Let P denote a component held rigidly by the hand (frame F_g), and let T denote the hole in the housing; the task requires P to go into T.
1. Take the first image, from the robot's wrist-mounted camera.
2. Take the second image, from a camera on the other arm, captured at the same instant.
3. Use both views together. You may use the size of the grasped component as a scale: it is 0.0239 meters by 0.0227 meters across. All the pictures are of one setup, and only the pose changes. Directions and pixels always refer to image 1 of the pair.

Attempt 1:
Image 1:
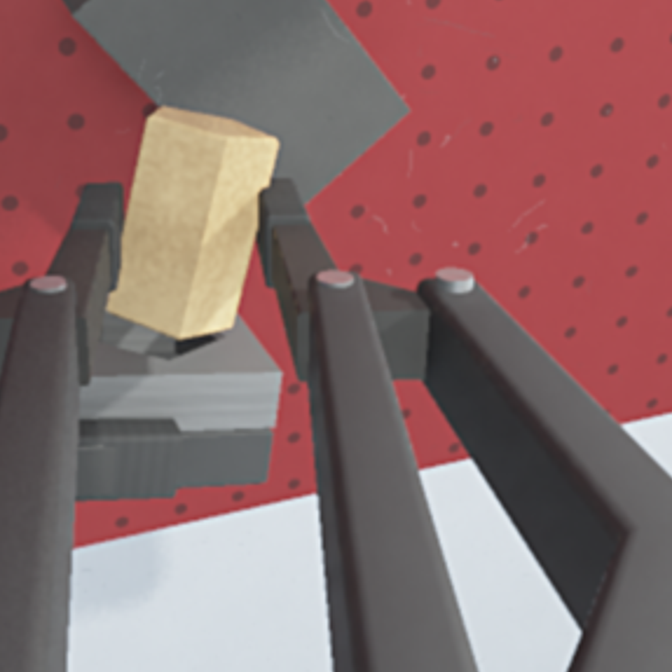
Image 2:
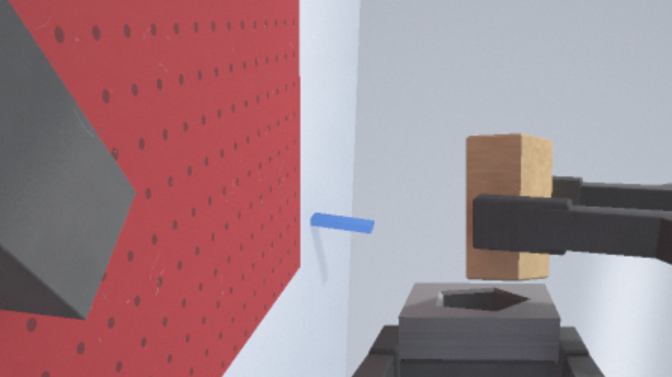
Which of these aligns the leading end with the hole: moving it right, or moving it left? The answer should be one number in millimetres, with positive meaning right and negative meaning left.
-2
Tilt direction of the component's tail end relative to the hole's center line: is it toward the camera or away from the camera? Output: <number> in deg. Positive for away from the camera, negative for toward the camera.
2
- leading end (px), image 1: [165, 314]
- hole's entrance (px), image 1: [152, 328]

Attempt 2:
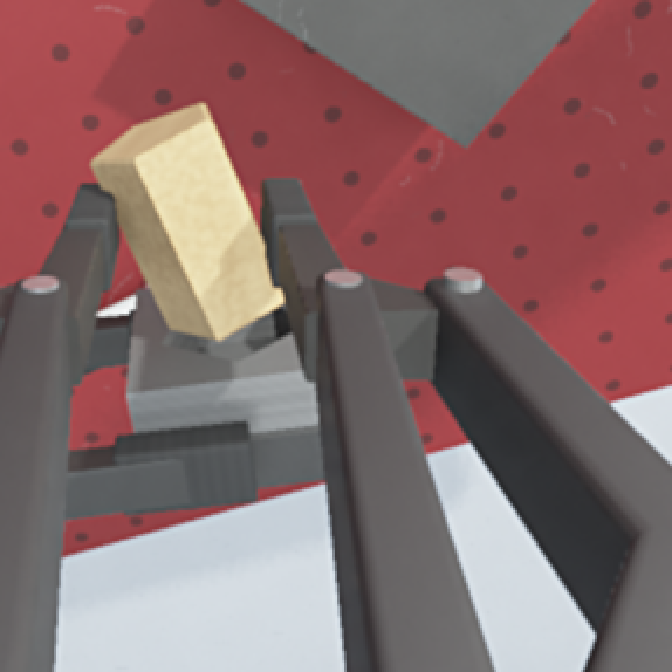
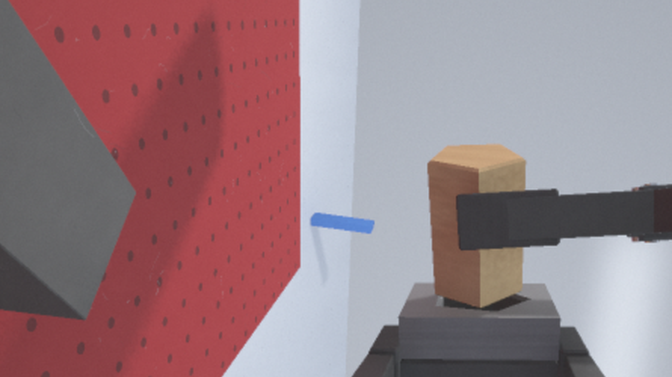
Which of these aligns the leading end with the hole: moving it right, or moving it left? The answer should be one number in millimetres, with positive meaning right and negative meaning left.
0
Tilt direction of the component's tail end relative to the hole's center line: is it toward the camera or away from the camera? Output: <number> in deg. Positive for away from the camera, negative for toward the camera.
1
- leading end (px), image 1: [232, 307]
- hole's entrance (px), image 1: [233, 322]
